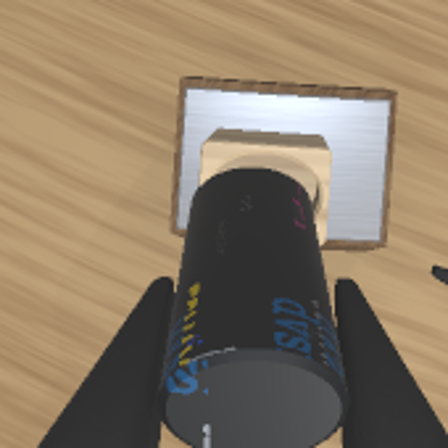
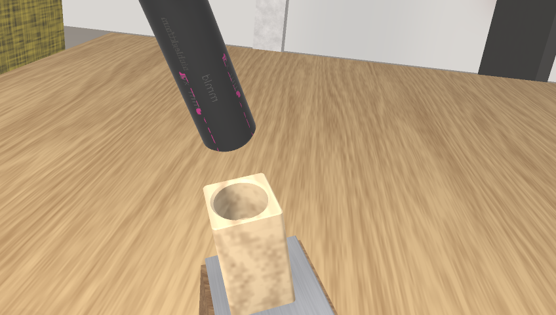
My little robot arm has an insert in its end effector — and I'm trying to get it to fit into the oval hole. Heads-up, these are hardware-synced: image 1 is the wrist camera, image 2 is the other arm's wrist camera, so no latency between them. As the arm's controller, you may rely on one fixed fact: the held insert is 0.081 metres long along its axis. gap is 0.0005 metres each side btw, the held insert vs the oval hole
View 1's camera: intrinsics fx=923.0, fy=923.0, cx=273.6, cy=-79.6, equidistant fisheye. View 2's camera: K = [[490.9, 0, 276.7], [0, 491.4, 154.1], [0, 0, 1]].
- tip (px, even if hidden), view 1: (251, 206)
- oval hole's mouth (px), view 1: (263, 194)
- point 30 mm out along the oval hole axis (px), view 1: (260, 214)
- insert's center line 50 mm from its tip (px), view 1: (252, 310)
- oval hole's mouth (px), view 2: (240, 198)
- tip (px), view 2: (230, 134)
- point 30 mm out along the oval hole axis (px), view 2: (225, 121)
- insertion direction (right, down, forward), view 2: [0.13, 0.89, 0.44]
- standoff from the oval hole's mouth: 24 mm
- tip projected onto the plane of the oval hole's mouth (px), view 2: (241, 194)
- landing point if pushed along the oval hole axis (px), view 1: (254, 190)
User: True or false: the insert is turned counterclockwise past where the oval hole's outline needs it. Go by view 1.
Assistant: True
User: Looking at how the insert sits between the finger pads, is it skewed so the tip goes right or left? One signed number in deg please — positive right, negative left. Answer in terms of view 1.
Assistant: -2
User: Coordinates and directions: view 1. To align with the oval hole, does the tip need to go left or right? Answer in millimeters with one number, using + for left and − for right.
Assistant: -2
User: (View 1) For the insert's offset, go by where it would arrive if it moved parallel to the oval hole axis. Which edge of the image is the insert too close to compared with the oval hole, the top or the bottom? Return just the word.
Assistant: top
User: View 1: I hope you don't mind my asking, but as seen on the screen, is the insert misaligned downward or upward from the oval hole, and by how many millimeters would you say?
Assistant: Upward, 1 mm
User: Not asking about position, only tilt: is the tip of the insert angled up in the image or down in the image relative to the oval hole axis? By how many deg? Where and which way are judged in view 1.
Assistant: up, 11 deg
